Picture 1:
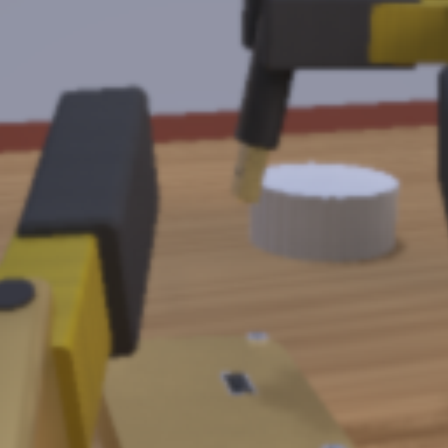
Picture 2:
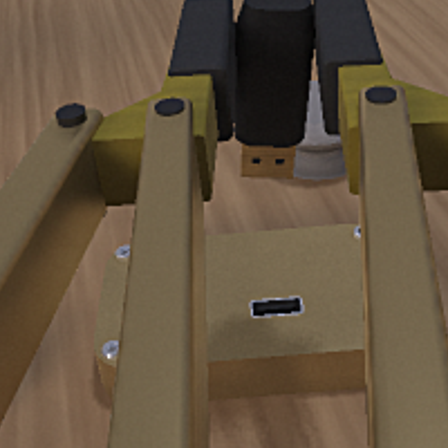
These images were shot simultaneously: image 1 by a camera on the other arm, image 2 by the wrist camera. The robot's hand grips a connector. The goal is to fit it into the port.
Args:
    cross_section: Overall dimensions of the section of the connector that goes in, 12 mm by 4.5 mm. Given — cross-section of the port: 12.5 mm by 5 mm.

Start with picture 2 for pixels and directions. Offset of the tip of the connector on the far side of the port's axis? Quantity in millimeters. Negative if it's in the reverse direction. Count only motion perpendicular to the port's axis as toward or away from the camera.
0.1

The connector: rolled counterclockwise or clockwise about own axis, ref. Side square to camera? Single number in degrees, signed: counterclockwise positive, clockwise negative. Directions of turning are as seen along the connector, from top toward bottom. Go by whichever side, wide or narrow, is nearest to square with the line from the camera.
3

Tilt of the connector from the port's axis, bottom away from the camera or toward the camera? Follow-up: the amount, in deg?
12° away

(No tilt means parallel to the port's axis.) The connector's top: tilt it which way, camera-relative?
Away from the camera.

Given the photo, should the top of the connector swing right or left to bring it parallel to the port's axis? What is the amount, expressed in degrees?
5° left

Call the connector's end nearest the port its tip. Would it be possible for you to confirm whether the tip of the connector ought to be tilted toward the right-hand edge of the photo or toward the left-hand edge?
It ought to be tilted toward the right-hand edge.
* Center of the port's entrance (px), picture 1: (238, 383)
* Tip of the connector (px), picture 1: (243, 198)
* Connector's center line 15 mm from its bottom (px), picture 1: (258, 131)
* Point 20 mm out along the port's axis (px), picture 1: (240, 299)
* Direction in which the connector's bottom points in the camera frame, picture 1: [-0.21, 0.96, 0.18]
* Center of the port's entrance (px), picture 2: (276, 307)
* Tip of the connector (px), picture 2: (266, 171)
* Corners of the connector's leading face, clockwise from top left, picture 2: (240, 163), (292, 165), (292, 179), (240, 177)
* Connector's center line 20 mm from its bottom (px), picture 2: (270, 107)
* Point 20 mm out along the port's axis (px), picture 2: (272, 248)
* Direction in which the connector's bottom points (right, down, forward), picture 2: [-0.01, 0.74, 0.68]
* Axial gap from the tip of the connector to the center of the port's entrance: 43.1 mm
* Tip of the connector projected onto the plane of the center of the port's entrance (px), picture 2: (277, 306)
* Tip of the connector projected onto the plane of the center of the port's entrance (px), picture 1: (237, 383)

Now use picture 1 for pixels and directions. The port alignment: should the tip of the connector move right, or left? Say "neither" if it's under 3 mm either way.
neither
